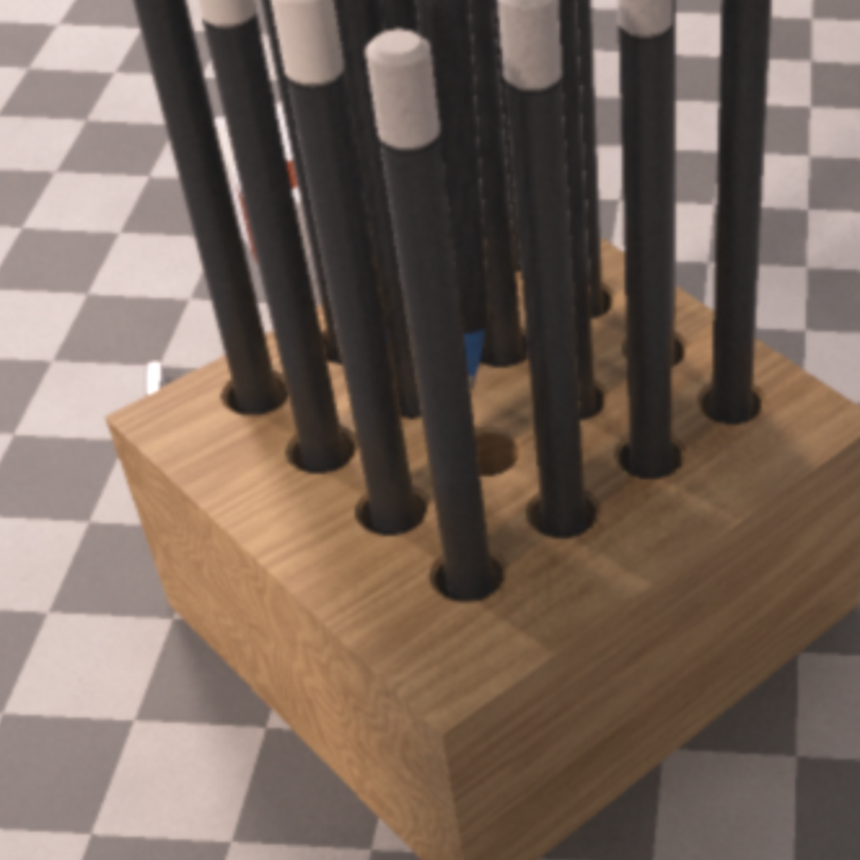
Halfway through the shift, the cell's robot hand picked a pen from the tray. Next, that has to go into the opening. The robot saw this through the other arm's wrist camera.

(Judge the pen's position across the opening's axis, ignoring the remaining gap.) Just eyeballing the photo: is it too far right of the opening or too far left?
It's too far left.

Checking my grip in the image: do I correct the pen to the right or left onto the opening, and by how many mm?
Right, 1.2 mm

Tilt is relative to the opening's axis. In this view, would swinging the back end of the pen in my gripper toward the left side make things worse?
No

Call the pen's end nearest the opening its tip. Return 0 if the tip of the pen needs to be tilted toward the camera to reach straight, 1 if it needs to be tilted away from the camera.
1

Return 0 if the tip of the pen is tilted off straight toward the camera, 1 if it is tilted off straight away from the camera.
0

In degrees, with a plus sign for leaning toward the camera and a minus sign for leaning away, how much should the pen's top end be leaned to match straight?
+2°

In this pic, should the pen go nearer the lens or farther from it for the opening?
Nearer

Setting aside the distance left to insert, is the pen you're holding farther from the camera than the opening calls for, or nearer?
Farther
